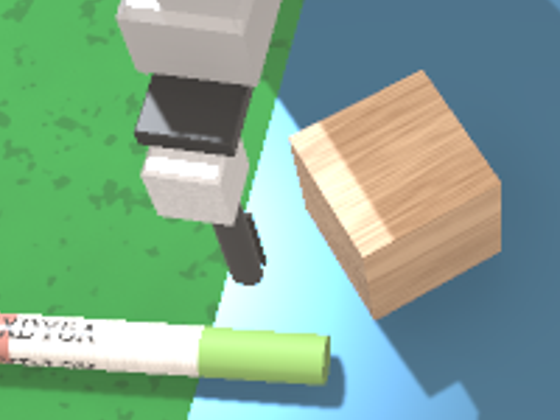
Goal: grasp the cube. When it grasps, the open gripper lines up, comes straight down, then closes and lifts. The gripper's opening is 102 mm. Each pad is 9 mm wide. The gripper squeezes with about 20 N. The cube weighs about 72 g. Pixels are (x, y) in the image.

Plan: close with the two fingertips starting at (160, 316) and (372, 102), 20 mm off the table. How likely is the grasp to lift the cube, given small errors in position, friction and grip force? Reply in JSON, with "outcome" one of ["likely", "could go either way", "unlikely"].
{"outcome": "unlikely"}
